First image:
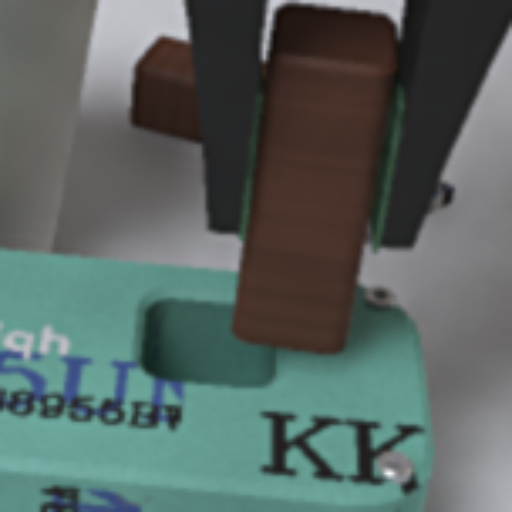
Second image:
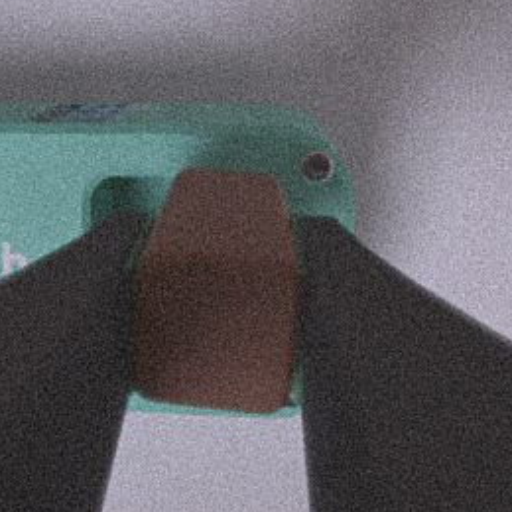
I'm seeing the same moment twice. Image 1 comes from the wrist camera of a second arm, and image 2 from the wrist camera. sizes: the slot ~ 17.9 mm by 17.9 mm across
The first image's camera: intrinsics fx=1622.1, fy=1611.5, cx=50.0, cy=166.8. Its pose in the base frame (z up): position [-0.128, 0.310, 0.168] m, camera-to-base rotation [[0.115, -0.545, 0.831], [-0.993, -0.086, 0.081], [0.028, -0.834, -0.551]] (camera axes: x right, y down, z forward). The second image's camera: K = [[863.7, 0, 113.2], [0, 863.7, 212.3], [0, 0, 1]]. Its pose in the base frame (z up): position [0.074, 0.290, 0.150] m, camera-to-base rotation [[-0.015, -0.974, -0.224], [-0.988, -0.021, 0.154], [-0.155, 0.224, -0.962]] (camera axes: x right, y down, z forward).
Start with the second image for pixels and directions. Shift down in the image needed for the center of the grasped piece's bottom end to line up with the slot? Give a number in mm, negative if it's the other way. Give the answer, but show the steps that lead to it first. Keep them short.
Tip at (223, 223), slot at (150, 238)
Gap along the axis ≈ 2.0 mm
Pushed straight in, it lands at (224, 219)
Its miss has a component of 21.4 px up in the image
Scale that way ≈ 6.76 px/mm
Offset = 21.4 / 6.76 = 3.2 mm
Answer: +3.2

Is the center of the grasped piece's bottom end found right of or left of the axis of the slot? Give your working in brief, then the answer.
Tip at (223, 223), slot at (150, 238)
Gap along the axis ≈ 2.0 mm
Pushed straight in, it lands at (224, 219)
Its miss has a component of 73.3 px right
Scale that way ≈ 6.98 px/mm
Offset = 73.3 / 6.98 = 10.5 mm
Answer: right

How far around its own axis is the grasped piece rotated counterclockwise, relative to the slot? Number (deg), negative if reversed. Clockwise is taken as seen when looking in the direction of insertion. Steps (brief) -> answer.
Across its tip, its midline runs from (175, 218) to (273, 227)
Matched to the slot, that would run from (174, 222) to (273, 223)
So it's rolled about 4° clockwise
Answer: -4

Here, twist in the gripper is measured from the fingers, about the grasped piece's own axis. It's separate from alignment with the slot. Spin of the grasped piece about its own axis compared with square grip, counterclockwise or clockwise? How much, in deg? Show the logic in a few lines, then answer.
Across its tip, its midline runs from (175, 218) to (273, 227)
Square in the fingers, that would run from (174, 222) to (273, 223)
So it's rolled about 4° clockwise
Answer: clockwise, 4°

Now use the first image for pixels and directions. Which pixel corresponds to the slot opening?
(209, 336)

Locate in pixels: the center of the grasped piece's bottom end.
(290, 317)

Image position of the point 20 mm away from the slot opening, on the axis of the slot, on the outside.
(222, 214)

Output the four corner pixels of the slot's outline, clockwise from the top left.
(147, 289), (276, 301), (276, 386), (138, 372)

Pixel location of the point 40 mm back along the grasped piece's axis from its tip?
(330, 60)

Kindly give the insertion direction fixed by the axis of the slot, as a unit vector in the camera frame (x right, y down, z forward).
[-0.03, 0.83, 0.55]

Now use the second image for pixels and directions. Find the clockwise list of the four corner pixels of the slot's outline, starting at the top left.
(88, 176), (213, 178), (211, 299), (91, 294)

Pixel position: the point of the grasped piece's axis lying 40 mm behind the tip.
(214, 321)

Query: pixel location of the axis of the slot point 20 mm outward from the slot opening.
(131, 279)

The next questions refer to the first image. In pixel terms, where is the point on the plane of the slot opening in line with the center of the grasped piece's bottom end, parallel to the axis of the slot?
(288, 329)
